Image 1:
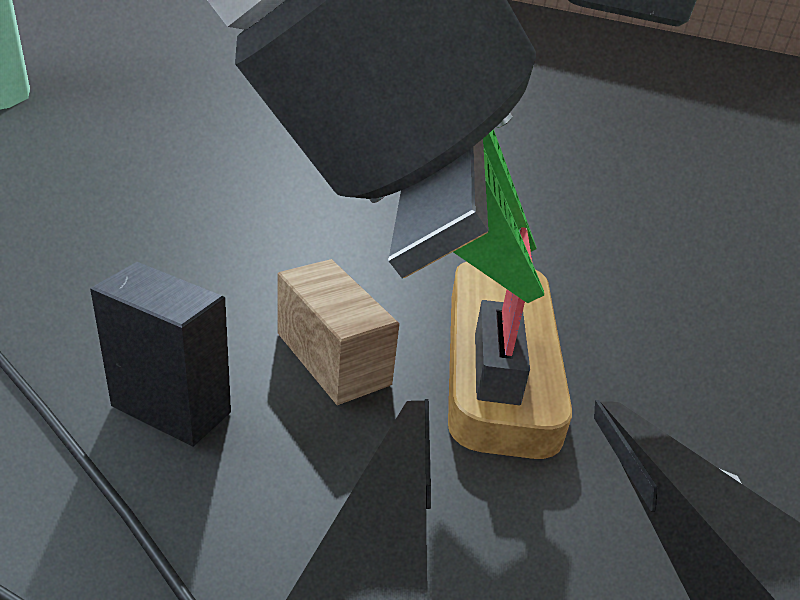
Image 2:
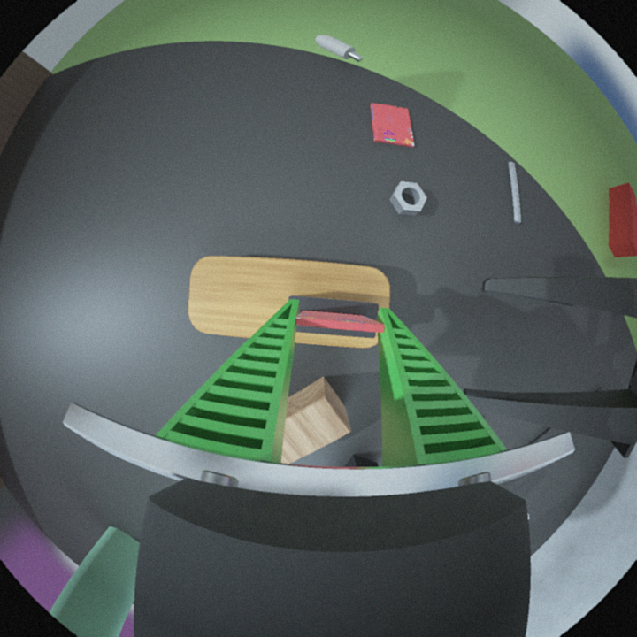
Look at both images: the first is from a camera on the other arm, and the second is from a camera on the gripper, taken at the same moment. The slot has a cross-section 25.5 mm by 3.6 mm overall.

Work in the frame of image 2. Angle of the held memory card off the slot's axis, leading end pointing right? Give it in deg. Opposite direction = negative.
0
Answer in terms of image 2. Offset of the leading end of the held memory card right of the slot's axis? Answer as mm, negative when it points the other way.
0.2
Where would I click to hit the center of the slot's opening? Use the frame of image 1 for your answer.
(504, 333)
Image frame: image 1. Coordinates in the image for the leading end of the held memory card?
(506, 333)
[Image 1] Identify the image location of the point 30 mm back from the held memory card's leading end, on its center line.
(525, 251)
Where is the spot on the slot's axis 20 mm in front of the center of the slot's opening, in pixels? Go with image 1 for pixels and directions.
(515, 280)
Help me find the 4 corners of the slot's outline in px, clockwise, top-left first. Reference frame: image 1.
(497, 310), (507, 311), (512, 358), (500, 356)
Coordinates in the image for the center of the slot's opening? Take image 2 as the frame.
(332, 317)
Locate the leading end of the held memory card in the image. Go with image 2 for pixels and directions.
(333, 315)
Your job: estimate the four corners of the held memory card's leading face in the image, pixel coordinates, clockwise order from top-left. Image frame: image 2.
(302, 310), (363, 315), (363, 320), (302, 315)
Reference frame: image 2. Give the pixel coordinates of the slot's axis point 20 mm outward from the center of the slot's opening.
(336, 323)
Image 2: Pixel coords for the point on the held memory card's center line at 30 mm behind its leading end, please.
(340, 324)
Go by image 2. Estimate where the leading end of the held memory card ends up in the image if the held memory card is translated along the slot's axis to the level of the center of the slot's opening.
(333, 315)
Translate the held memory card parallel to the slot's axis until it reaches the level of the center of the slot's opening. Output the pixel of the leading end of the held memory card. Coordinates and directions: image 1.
(506, 333)
